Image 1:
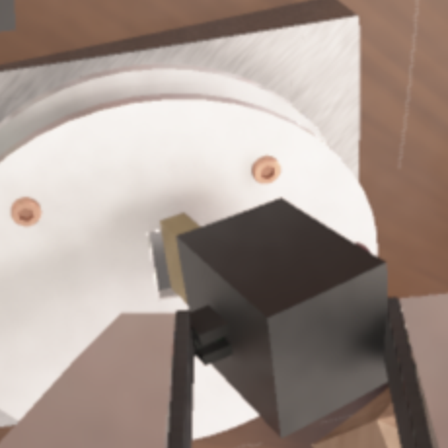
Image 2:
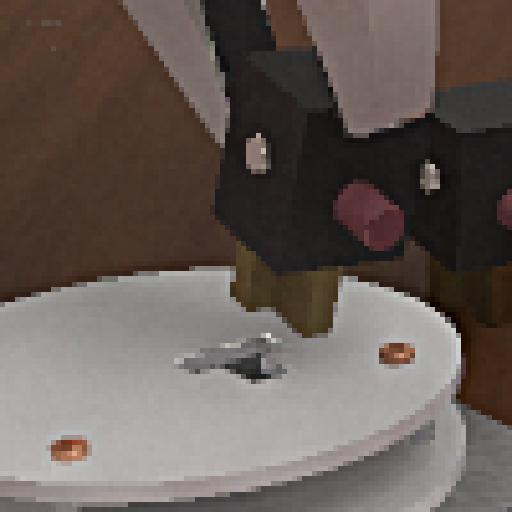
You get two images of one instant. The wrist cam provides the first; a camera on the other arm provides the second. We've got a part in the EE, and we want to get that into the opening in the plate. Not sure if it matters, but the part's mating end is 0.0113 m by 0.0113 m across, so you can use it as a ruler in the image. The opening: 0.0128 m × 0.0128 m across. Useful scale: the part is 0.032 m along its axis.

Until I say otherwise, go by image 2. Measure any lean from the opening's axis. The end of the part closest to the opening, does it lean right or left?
It leans left.

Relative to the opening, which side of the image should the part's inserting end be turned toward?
Right

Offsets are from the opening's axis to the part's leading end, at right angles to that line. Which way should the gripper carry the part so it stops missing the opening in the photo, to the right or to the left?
It should carry it to the left.

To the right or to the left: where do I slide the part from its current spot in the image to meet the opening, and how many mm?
To the left, 6.0 mm

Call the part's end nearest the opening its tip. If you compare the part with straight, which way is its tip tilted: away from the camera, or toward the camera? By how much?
Away from the camera, 10 degrees

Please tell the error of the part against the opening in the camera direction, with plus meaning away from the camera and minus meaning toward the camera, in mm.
+3.2 mm
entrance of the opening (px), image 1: (196, 259)
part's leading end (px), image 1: (199, 241)
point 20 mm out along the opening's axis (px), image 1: (229, 349)
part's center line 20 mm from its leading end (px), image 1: (276, 306)
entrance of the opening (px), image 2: (246, 361)
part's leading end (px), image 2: (292, 314)
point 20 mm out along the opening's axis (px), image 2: (232, 202)
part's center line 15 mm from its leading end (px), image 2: (313, 204)
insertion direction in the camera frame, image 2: [0.10, 0.90, 0.42]
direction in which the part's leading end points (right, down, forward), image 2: [-0.13, 0.81, 0.57]
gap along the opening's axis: 4.4 mm
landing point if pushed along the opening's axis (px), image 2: (295, 348)
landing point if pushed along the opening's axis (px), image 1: (193, 223)

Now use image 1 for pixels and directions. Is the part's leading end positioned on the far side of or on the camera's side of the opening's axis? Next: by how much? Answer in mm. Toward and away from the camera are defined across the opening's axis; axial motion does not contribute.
6.7 mm to the camera's side
